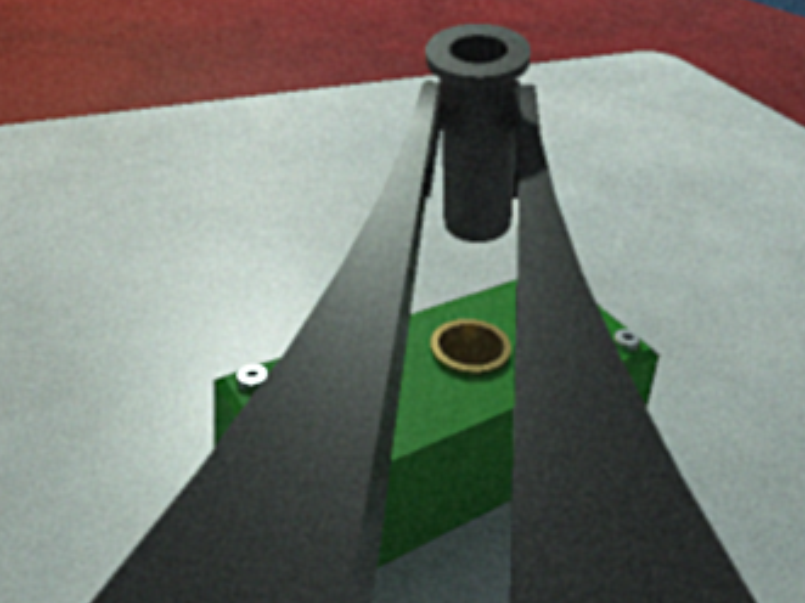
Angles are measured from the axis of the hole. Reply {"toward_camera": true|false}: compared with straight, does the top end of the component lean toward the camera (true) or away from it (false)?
{"toward_camera": true}
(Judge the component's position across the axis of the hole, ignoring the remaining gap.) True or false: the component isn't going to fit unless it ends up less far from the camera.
False
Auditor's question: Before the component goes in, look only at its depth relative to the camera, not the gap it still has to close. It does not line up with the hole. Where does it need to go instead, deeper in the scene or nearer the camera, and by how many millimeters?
Deeper in the scene, 24.3 mm
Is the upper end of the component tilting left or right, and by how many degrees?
Left, 6 degrees
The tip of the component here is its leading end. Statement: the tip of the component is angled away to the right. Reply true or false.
true
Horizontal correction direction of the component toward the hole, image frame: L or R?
R
